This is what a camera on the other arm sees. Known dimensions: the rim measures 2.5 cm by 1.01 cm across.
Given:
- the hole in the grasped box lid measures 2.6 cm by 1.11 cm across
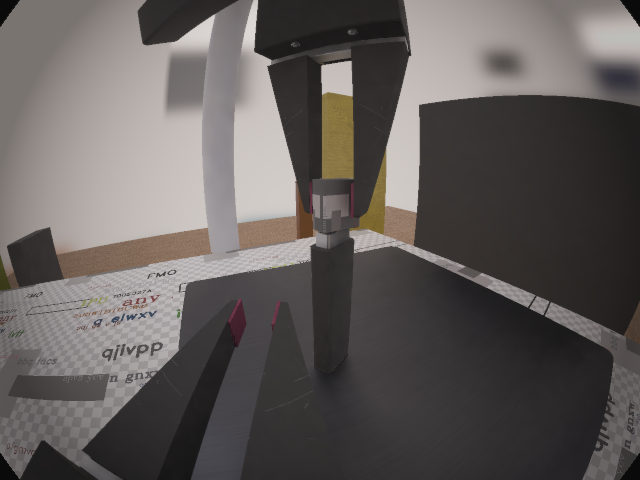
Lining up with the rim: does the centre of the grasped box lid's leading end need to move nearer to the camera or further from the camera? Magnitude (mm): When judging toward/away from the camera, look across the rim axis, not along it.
Hard to tell from this view: somewhere between 1 mm further and 12 mm further. I'd look again from closer, or from another side.
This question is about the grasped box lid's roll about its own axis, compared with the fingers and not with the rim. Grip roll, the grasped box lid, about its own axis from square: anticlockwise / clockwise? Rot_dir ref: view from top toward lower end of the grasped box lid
clockwise
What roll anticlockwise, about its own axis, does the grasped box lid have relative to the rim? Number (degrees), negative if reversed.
-21
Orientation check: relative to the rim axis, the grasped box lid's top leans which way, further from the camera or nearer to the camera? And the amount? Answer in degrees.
0 degrees
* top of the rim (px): (333, 229)
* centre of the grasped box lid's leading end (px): (336, 227)
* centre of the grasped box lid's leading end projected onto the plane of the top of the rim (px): (336, 230)
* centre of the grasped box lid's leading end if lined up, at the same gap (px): (333, 226)
